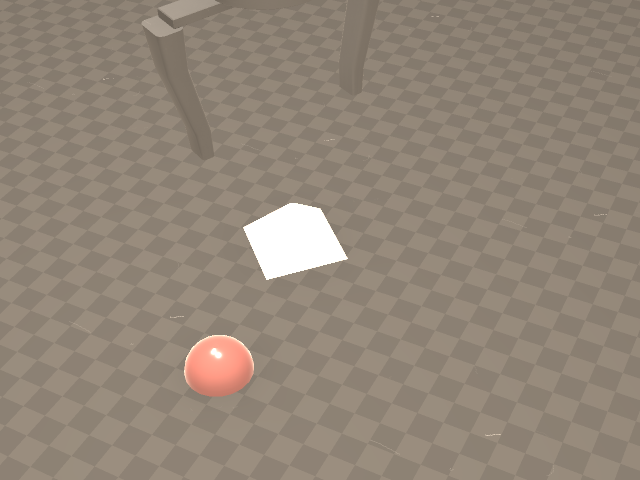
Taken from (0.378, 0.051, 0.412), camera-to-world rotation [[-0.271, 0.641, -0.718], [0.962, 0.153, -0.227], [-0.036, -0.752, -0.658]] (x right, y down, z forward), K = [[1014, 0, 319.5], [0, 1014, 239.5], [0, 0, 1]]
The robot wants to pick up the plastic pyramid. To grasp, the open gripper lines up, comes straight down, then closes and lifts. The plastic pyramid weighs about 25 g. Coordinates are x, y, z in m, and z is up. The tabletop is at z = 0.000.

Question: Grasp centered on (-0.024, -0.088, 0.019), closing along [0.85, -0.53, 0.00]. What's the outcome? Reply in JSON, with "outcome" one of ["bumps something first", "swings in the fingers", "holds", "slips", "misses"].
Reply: {"outcome": "misses"}
